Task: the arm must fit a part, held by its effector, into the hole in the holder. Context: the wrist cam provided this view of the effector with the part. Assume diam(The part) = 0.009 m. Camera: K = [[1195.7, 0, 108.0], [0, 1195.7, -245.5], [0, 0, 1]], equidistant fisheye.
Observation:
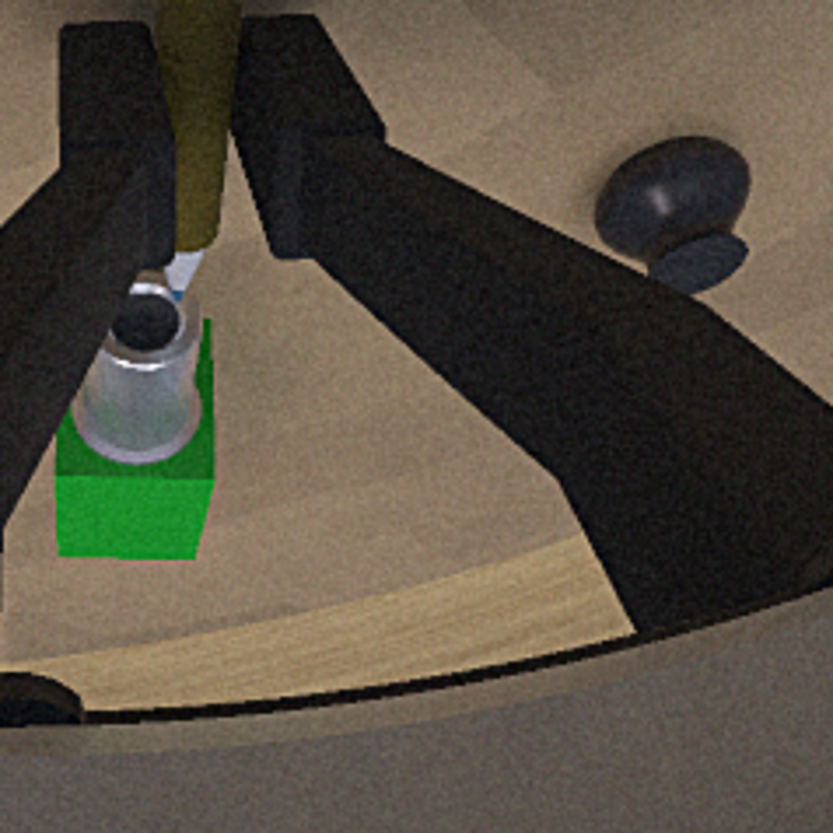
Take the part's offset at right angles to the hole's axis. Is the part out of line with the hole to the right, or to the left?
right
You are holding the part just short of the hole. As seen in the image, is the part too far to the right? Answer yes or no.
Yes
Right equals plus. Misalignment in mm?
4 mm
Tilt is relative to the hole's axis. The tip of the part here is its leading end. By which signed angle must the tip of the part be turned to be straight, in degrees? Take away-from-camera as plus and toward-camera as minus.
+3°
